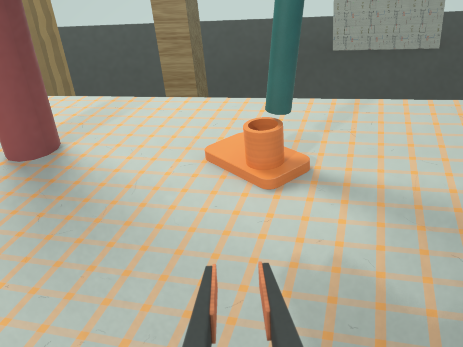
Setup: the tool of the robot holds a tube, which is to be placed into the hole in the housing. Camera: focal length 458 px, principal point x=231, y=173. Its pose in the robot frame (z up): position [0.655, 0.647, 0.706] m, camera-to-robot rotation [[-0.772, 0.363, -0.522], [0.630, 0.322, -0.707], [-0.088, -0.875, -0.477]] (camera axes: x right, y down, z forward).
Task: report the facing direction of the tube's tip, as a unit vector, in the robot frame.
[0.08, -0.11, -0.99]

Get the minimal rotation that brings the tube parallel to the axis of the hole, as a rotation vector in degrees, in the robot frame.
[6, 5, 0]

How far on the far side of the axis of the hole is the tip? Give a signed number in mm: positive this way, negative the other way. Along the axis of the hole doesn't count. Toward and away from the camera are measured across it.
7.1

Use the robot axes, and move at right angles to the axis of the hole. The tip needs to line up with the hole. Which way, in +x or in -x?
+x
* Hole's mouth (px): x=262, y=124
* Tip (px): x=278, y=109
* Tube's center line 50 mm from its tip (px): x=285, y=37
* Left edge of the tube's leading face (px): x=265, y=109
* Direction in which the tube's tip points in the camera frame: [-0.05, 0.86, 0.50]
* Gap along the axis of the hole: 7.4 mm
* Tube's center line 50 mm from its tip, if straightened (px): x=275, y=37
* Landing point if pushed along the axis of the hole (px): x=278, y=119
